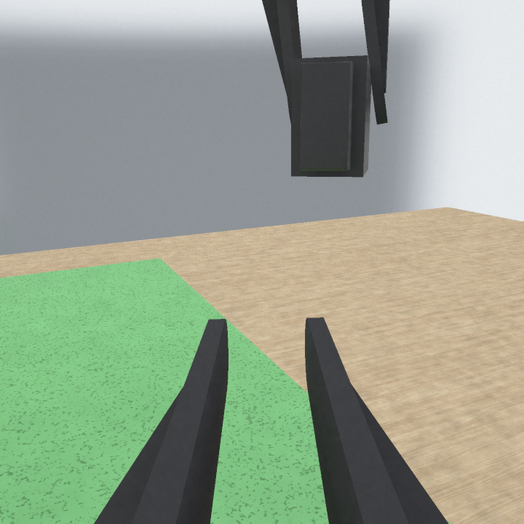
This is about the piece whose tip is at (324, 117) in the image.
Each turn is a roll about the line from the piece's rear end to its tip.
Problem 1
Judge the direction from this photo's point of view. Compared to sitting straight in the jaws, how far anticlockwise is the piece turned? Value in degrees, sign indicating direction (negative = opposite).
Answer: -10
